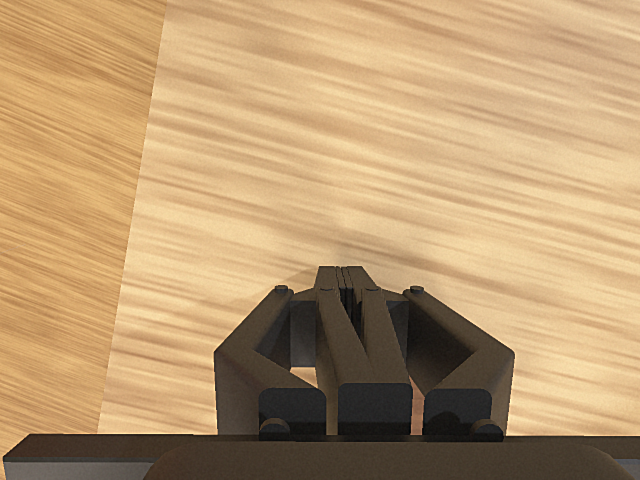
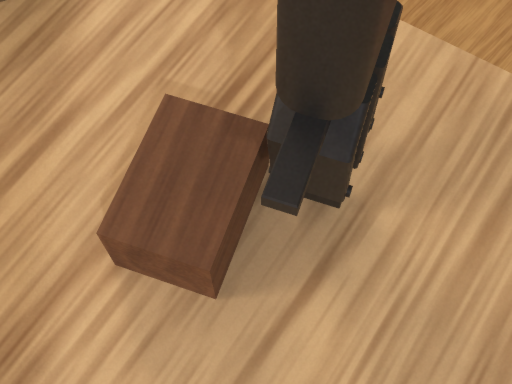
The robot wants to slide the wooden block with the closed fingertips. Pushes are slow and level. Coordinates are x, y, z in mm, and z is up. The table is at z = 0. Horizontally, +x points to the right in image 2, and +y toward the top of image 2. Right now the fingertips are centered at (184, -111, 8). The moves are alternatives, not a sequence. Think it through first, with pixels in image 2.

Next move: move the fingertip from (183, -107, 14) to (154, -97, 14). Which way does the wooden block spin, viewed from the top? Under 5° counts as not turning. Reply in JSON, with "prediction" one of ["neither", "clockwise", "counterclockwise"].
Center of mass: (190, 195)
Path: (318, 167) to (249, 146)
Looking along the push, its line passes 32 mm right of the center of mass.
Pushing on the right turns it counterclockwise.
Answer: {"prediction": "counterclockwise"}

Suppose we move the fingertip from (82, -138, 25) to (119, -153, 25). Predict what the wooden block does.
Center of mass: (190, 195)
Path: (66, 223) to (157, 259)
Looking along the push, its line passes 32 mm right of the center of mass.
Pushing on the right turns it counterclockwise.
Answer: It slides, and turns counterclockwise by about 40° (seen from above).

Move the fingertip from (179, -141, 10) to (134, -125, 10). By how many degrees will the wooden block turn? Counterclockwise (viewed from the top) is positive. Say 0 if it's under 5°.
Center of mass: (190, 195)
Path: (310, 242) to (201, 208)
Looking along the push, its line passes 1 mm left of the center of mass.
That leaves almost no lever to turn it.
Answer: 0
